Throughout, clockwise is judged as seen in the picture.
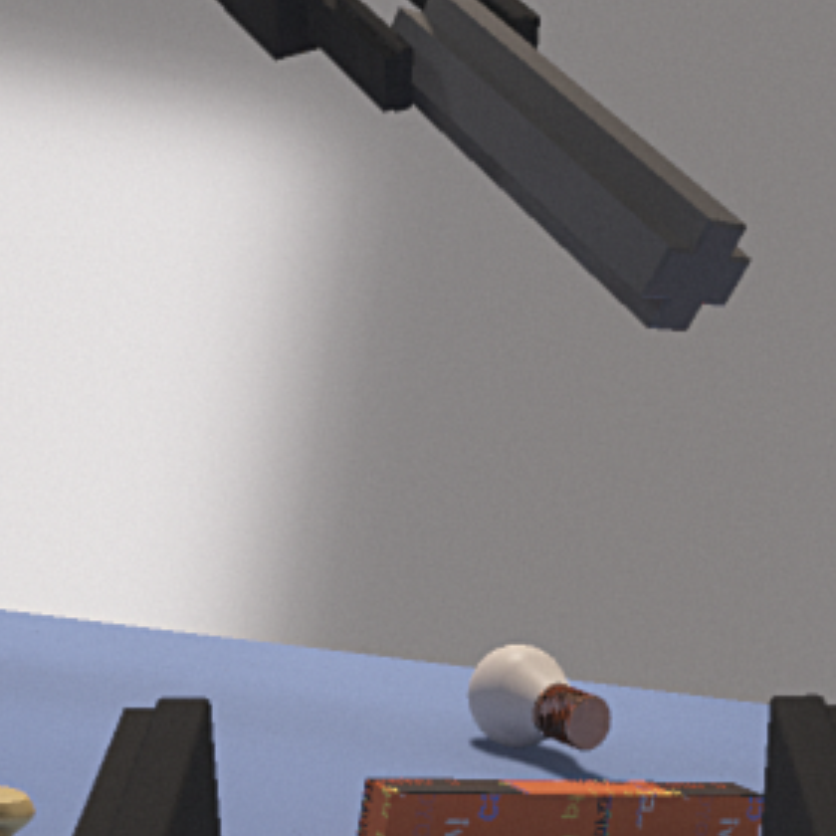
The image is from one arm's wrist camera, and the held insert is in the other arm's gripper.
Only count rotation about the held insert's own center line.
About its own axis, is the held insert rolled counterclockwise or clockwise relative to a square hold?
Clockwise

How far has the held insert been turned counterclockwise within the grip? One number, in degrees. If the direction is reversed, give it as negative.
-27
